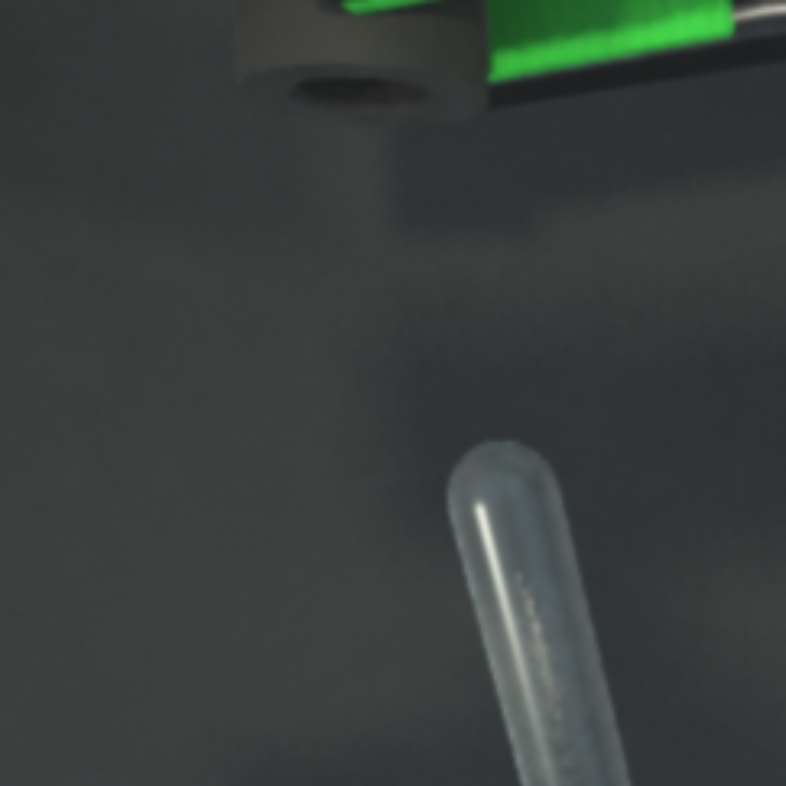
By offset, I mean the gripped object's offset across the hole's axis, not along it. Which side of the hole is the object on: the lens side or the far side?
the lens side

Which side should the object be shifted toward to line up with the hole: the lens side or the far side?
the far side

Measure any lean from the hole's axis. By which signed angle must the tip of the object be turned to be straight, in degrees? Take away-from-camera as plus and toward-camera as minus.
+4.9°

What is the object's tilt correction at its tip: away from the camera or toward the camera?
The tip needs 4.9° away from the camera.

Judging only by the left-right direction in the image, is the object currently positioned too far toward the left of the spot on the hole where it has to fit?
No

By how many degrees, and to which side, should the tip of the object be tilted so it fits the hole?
13.9° to the right
